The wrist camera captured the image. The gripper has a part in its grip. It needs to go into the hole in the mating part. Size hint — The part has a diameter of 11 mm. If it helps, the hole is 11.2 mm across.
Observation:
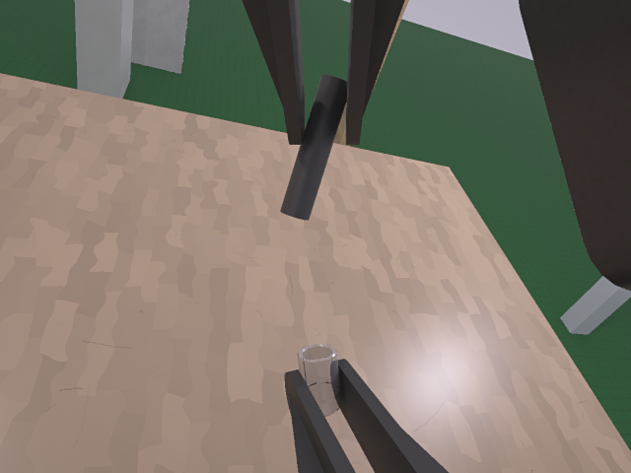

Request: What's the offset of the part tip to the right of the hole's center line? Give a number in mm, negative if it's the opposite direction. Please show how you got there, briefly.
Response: Leading end at (294, 215), hole at (316, 351)
Gap along the axis ≈ 52.7 mm
Pushed straight in, it lands at (309, 349)
Its miss has a component of 7.2 px left
Scale that way ≈ 2.6 px/mm
Offset = 7.2 / 2.6 = 2.8 mm
Answer: -2.8

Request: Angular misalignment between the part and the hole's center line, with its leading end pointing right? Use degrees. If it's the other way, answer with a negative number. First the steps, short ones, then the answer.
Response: Leading end at (294, 215)
30 mm back along its center line: (319, 134)
If it were straight, that would be at (285, 131)
The difference has a component of 33.9 px right
At about 2.85 px/mm, that's 33.9 / 2.85 = 11.9 mm
Its tail end leans asin(11.9 / 30) = 23° that way, so its leading end points left
Answer: -23
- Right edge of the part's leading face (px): (308, 220)
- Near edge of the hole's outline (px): (317, 358)
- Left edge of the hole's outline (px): (302, 353)
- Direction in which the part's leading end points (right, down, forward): [-0.30, 0.94, 0.15]
